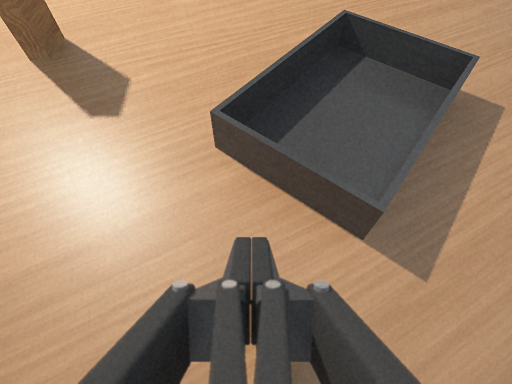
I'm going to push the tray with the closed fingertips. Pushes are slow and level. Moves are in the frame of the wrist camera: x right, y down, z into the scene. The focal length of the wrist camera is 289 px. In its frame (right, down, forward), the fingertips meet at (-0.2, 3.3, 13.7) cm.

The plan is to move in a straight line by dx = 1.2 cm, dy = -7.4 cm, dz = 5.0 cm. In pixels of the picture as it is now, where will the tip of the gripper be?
(270, 128)

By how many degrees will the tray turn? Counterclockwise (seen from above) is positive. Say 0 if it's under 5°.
-13

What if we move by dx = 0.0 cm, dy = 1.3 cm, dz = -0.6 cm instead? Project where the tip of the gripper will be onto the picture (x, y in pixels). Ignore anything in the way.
(251, 293)

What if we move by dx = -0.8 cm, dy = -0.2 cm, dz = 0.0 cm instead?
(233, 256)

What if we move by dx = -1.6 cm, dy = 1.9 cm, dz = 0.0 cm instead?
(216, 301)

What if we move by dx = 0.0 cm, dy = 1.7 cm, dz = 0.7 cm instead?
(251, 292)

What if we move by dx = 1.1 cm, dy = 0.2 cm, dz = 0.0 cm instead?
(275, 266)
